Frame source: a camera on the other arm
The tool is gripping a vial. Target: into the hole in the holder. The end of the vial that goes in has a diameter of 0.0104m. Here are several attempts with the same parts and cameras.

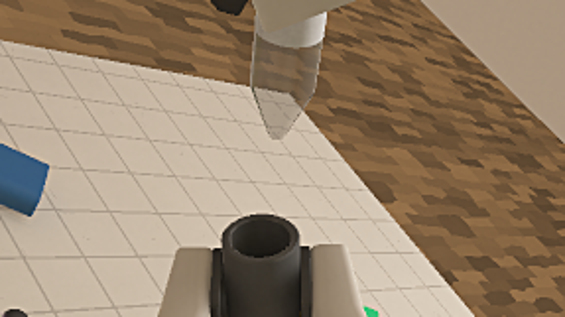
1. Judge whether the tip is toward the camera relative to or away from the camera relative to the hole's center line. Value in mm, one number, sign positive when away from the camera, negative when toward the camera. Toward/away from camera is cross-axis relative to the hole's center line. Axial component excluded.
-2.0

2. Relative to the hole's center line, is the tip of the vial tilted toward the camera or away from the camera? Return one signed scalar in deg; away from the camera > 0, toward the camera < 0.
1

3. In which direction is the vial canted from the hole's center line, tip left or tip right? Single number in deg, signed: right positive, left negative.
-8

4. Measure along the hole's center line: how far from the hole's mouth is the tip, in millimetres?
22.9 mm

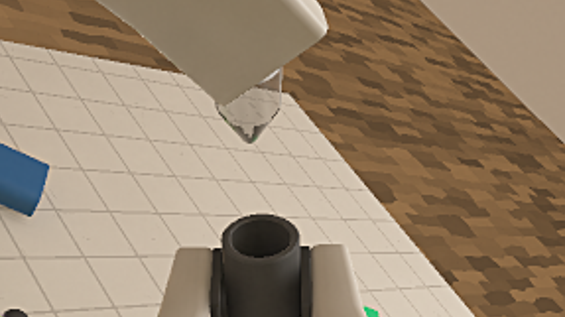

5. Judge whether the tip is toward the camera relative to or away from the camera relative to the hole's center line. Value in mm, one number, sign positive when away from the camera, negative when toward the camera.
-2.3

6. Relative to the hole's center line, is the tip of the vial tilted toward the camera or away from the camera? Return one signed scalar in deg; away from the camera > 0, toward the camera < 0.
20

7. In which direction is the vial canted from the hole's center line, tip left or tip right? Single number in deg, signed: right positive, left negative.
-1

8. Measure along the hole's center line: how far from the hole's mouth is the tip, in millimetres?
23.1 mm

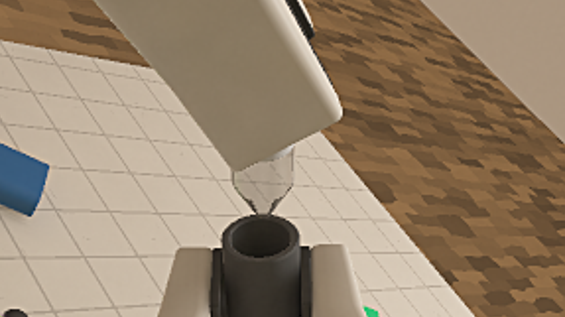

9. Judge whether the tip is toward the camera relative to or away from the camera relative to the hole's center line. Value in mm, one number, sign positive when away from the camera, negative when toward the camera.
-4.2

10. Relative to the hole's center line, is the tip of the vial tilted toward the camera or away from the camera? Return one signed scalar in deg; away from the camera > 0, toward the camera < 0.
14

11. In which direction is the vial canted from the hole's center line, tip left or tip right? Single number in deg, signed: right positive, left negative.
-1

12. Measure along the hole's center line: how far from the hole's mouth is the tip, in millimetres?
8.8 mm

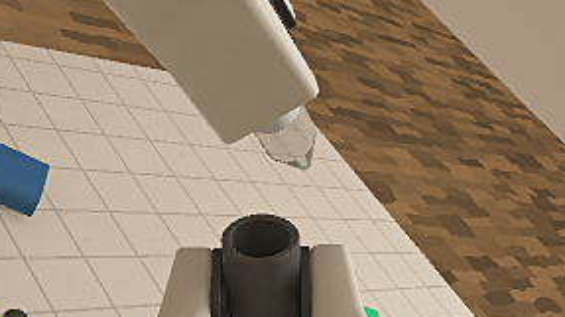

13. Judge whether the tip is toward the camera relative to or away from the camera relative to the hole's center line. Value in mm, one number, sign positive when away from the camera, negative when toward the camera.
18.3

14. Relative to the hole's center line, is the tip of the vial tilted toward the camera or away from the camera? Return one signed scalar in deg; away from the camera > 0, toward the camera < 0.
21

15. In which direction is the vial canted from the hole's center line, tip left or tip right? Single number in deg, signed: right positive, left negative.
18

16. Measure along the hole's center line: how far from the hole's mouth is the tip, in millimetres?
2.9 mm

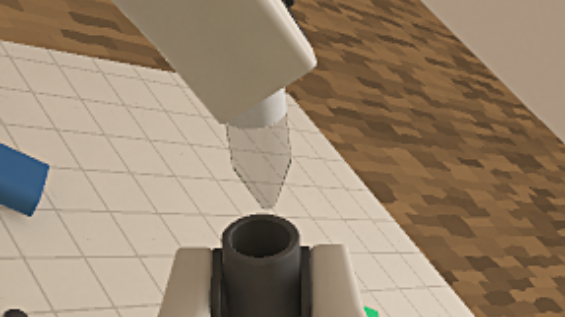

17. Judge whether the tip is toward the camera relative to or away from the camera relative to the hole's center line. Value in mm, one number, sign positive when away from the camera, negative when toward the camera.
0.3

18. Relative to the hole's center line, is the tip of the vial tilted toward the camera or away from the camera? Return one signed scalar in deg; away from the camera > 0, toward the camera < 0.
-1

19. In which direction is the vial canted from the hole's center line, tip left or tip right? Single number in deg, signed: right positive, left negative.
4

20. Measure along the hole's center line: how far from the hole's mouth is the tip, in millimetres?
7.0 mm

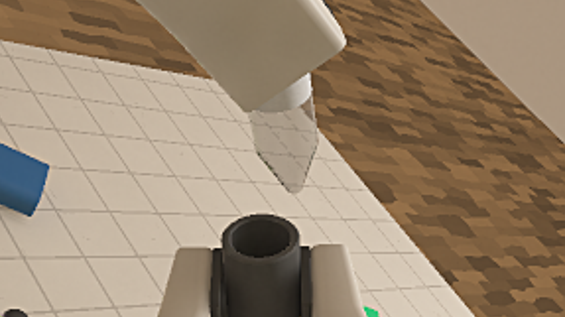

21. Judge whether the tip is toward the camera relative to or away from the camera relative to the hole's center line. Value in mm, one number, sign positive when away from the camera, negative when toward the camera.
-4.4

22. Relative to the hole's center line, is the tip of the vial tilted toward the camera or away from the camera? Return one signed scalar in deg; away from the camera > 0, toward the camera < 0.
2

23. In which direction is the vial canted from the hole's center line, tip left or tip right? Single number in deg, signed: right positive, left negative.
7

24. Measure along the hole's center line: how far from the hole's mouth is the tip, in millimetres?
13.8 mm

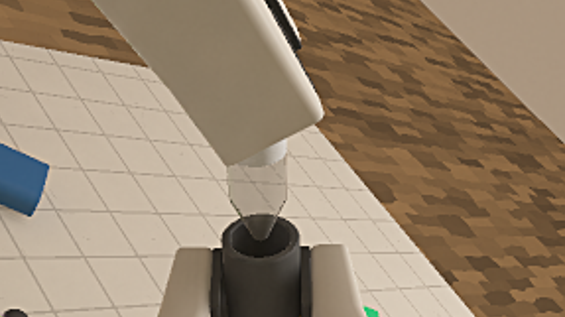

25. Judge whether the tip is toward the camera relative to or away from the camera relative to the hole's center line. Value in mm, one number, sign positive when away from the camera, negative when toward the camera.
0.0

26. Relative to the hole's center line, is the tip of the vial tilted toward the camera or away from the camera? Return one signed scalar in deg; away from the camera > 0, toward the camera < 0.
0

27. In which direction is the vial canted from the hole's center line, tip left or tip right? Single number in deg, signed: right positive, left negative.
0

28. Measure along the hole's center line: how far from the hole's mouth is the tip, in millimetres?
0.2 mm
